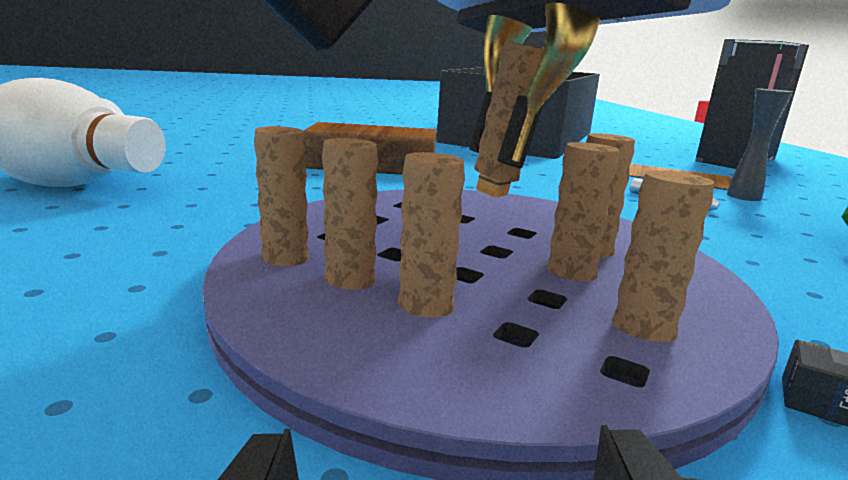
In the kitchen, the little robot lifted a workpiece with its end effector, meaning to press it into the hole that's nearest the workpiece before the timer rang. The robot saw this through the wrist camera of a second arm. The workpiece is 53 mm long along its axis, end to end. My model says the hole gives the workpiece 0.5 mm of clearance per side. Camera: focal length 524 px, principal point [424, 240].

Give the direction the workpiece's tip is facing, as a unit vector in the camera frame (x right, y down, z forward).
[-0.18, 0.90, 0.39]
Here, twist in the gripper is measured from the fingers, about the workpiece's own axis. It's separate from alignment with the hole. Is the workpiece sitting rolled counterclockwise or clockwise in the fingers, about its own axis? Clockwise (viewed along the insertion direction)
counterclockwise
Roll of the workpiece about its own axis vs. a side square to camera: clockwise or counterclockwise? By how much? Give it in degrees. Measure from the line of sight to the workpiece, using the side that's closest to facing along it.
clockwise, 31°
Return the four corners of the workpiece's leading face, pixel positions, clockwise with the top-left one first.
[474, 189], [488, 186], [508, 194], [494, 198]
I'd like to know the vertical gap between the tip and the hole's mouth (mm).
23.3 mm
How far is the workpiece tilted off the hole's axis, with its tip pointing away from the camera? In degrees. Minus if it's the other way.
1
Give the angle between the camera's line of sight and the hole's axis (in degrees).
68°
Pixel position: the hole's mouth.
[496, 251]
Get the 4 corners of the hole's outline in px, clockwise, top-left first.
[477, 252], [489, 244], [515, 250], [504, 259]
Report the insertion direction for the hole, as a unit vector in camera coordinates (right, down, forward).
[-0.05, 0.93, 0.36]
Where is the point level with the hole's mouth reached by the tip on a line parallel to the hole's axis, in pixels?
[485, 249]
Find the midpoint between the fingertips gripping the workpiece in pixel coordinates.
[493, 158]
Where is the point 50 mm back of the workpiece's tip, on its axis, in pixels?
[526, 54]
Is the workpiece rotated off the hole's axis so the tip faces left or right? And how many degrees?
left, 8°
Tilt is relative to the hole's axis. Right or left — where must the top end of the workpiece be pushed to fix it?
It must be pushed to the left.
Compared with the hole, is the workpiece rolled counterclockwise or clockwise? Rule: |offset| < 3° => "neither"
clockwise
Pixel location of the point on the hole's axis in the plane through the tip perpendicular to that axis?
[503, 194]
